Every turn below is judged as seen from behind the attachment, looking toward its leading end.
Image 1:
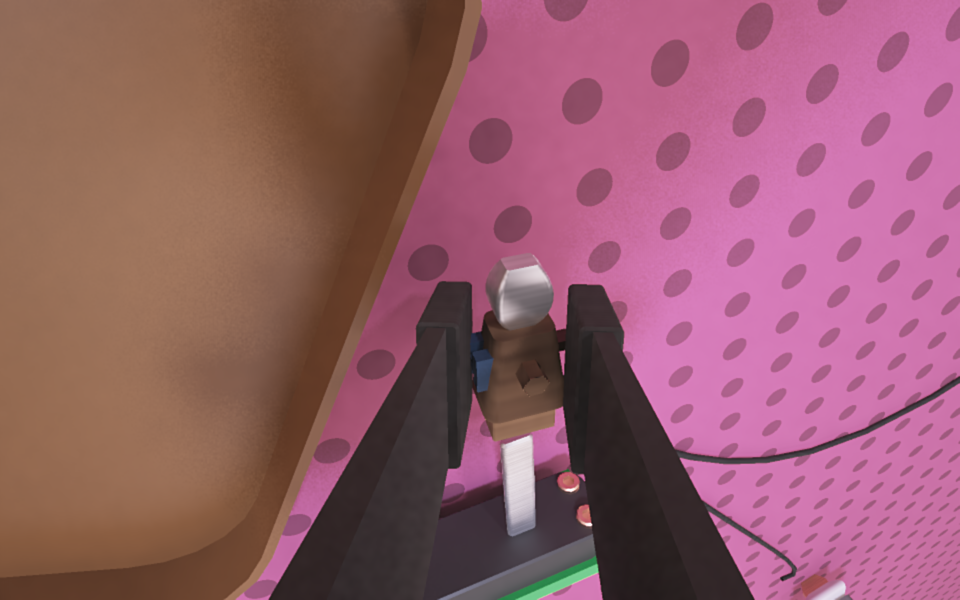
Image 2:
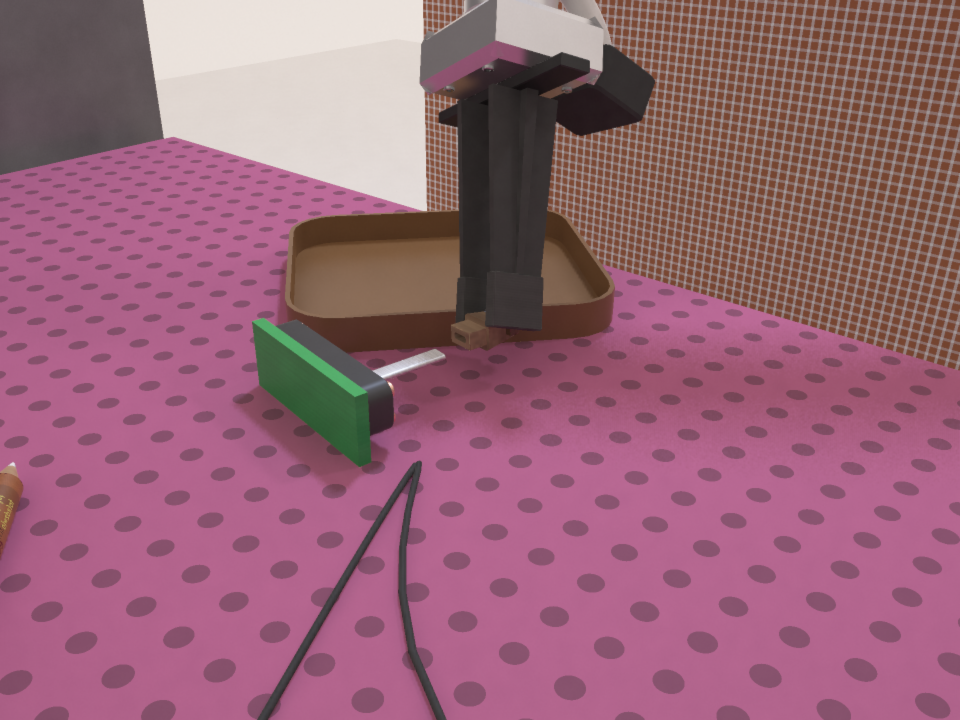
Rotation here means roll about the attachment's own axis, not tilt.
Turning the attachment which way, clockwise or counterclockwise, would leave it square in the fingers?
clockwise
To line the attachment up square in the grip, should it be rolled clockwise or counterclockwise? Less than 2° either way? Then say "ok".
clockwise
